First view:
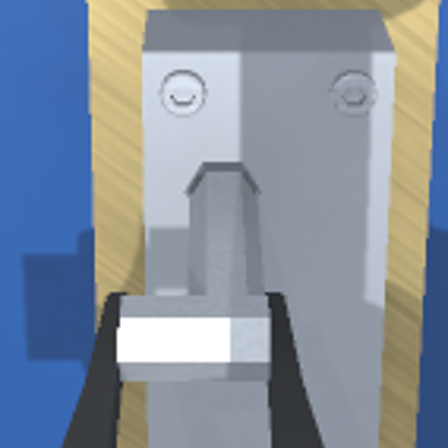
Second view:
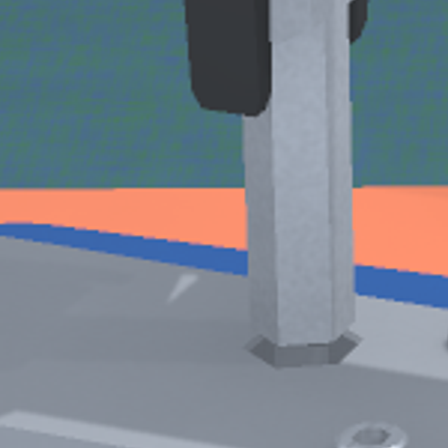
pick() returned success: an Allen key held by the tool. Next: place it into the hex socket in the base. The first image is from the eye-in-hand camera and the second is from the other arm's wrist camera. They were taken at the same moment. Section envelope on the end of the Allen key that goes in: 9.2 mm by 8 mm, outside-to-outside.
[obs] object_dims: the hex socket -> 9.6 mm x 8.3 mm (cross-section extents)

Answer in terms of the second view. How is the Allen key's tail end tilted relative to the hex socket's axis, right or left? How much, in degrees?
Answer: 0°
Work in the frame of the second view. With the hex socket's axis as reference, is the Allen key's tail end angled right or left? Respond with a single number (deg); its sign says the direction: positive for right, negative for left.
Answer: 0
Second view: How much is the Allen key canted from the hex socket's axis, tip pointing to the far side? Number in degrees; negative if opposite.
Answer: 0
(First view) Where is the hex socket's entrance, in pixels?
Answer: (222, 192)
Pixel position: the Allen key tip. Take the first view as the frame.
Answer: (223, 196)
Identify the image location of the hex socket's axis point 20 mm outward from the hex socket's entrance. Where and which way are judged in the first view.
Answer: (224, 267)
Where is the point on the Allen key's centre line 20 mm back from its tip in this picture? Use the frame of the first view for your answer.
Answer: (225, 273)
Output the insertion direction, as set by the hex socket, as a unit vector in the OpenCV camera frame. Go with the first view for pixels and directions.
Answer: [0.00, -0.29, 0.96]
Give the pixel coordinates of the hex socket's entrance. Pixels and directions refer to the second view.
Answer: (303, 343)
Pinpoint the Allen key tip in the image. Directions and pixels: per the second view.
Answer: (303, 330)
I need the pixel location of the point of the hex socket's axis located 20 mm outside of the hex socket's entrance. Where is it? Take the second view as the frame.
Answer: (297, 140)
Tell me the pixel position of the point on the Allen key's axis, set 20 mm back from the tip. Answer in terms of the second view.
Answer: (297, 126)
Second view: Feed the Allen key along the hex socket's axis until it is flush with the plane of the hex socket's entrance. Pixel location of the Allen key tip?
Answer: (303, 343)
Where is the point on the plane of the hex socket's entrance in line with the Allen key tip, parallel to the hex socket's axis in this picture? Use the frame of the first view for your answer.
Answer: (223, 192)
